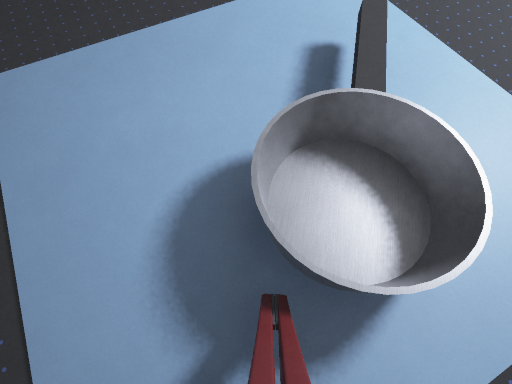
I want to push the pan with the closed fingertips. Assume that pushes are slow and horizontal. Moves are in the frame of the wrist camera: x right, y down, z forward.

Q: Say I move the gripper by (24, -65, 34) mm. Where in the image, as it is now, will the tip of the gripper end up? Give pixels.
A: (305, 187)

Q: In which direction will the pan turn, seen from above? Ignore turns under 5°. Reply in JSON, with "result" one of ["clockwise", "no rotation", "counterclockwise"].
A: {"result": "clockwise"}

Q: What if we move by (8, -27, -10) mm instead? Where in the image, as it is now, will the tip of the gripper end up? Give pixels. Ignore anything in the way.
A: (289, 254)

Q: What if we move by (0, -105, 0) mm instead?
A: (274, 117)
